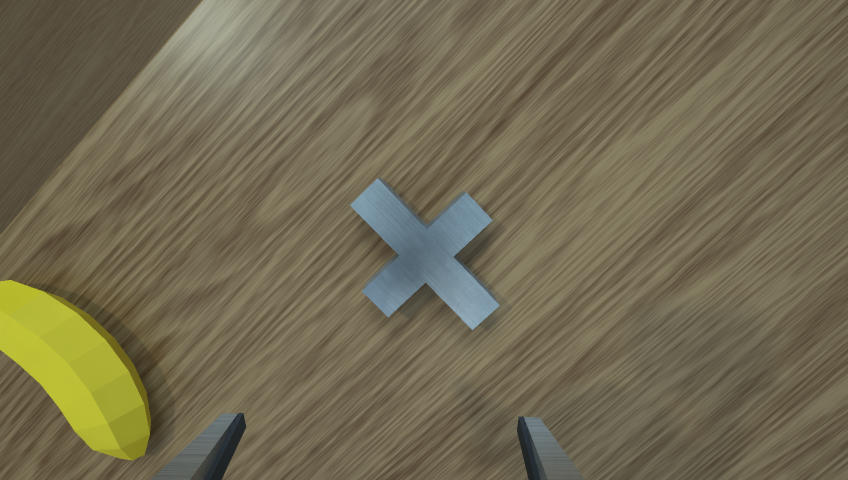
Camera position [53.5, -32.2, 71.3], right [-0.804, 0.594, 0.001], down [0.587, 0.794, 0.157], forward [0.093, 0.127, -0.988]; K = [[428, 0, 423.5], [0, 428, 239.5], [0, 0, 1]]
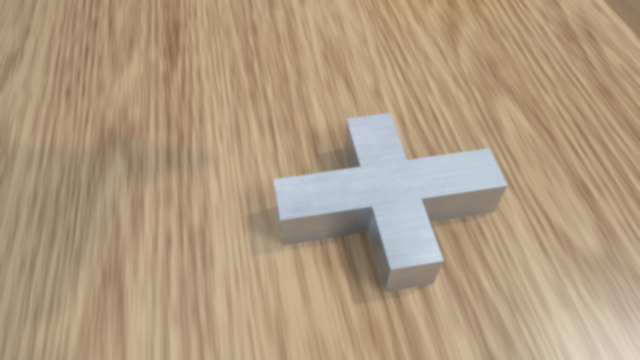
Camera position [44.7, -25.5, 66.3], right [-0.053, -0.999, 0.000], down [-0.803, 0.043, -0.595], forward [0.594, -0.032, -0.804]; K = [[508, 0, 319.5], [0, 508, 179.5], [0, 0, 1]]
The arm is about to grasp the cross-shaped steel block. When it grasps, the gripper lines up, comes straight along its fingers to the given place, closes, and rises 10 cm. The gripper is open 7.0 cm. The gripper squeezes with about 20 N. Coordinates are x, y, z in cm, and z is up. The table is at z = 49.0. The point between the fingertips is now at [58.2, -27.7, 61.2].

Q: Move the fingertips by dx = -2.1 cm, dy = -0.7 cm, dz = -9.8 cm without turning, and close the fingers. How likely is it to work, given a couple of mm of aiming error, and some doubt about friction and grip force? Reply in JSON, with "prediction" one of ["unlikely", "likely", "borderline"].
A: {"prediction": "unlikely"}
